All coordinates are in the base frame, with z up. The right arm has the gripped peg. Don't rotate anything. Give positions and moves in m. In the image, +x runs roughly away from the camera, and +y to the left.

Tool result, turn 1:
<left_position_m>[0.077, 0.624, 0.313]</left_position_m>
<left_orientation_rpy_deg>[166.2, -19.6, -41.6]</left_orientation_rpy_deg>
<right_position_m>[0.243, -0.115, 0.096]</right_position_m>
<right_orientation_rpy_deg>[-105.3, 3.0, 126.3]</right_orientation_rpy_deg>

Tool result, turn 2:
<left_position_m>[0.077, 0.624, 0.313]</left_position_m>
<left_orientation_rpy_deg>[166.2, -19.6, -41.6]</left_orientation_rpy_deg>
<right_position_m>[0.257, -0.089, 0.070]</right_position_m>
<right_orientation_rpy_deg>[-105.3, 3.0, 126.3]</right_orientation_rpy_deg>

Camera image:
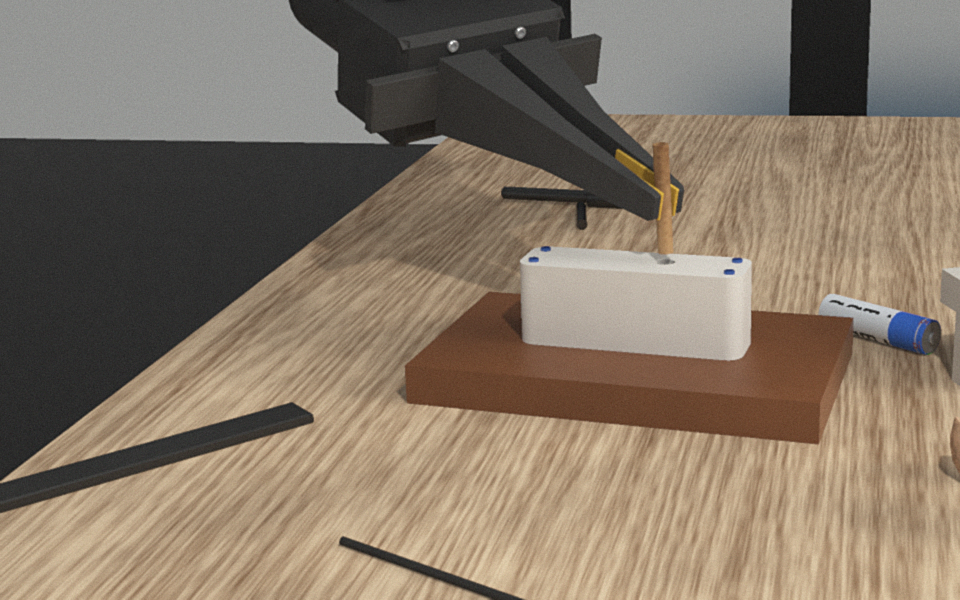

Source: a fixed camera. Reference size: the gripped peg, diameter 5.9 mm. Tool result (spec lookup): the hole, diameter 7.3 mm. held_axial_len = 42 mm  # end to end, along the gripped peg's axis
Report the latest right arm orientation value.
[-105.3, 3.0, 126.3]

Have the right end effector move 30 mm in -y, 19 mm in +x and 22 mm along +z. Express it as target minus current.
[0.019, -0.030, 0.022]
